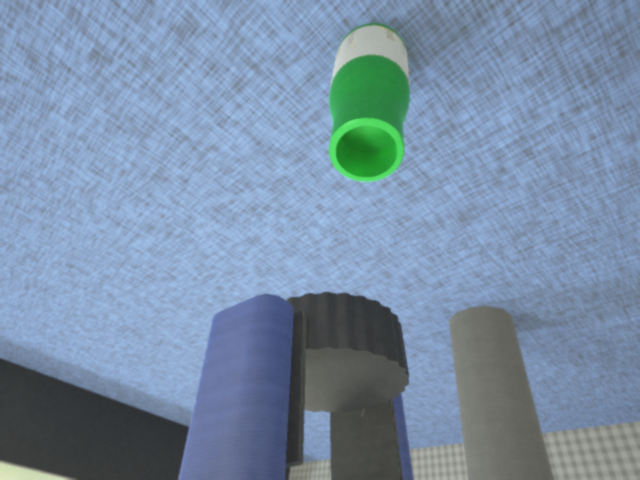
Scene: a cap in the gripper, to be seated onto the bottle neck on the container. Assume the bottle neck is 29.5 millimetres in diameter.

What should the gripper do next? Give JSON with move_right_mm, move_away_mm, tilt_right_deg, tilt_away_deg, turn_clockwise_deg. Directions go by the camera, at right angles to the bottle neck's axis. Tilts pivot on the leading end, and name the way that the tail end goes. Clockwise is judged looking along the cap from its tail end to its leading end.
{"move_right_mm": 7.0, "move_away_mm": 3.2, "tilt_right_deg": -6, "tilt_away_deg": 0, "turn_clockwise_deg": 0}
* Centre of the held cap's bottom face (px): [328, 333]
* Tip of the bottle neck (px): [366, 153]
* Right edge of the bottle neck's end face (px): [402, 155]
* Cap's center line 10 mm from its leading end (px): [328, 372]
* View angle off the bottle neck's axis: 35°
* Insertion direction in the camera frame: [0.11, -0.74, 0.67]
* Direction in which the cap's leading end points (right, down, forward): [0.00, -0.74, 0.67]
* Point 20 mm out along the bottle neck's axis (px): [364, 186]
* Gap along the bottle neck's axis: 8.10 cm
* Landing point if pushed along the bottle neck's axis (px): [348, 145]
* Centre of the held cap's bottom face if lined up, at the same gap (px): [355, 342]
